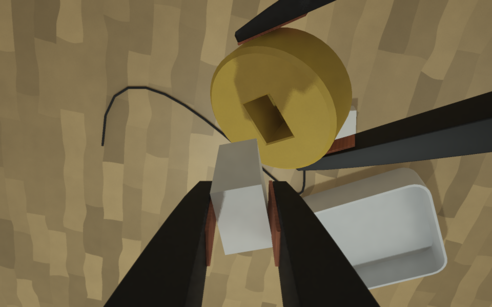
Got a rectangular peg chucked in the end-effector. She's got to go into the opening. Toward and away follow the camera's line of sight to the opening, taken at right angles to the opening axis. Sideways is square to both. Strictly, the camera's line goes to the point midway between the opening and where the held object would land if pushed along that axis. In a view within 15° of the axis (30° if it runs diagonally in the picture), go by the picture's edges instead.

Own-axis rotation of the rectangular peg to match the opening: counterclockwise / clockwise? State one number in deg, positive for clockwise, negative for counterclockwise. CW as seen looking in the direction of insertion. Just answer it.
-20

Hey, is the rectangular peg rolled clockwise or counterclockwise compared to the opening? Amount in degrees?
20° clockwise

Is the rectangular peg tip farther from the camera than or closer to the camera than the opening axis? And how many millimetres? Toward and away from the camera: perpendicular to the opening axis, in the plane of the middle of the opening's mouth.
3.5 mm farther

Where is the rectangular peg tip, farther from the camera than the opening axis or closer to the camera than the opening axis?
farther

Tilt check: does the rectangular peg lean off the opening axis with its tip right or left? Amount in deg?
13° left

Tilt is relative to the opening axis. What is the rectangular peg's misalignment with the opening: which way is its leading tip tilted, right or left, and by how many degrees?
Left, 13 degrees

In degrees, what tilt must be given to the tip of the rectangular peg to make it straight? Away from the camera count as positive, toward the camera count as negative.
-32°

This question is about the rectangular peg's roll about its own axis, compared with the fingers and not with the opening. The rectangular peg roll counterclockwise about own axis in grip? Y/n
yes

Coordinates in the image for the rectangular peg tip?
(243, 166)

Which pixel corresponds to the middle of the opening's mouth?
(267, 120)

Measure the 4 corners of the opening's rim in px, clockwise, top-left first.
(242, 105), (268, 94), (292, 136), (266, 144)

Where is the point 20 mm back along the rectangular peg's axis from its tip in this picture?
(242, 187)

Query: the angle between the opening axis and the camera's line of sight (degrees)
41

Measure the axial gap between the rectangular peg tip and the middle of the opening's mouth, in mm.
25.8

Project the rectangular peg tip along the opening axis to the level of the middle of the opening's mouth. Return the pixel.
(270, 131)

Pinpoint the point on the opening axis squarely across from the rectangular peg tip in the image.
(238, 154)

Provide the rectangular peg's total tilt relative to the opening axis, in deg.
34
